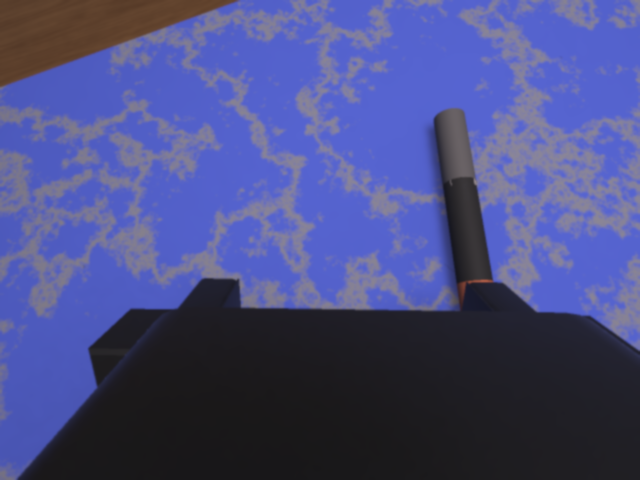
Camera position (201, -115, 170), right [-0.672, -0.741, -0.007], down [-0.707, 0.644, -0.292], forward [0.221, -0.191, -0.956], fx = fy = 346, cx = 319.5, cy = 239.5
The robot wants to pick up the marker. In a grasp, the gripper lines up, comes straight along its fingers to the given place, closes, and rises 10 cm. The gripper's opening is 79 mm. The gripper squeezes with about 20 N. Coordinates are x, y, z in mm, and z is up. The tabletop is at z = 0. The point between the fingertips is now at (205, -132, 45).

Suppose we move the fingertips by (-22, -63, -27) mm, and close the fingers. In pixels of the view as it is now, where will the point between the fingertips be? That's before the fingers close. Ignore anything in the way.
(479, 251)

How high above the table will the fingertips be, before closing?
18 mm

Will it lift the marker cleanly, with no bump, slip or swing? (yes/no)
no

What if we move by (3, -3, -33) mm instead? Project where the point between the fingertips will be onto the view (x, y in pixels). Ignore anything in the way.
(344, 301)

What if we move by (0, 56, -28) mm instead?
(245, 404)

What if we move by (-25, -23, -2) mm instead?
(444, 311)

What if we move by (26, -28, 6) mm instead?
(358, 198)

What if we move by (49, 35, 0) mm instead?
(190, 269)
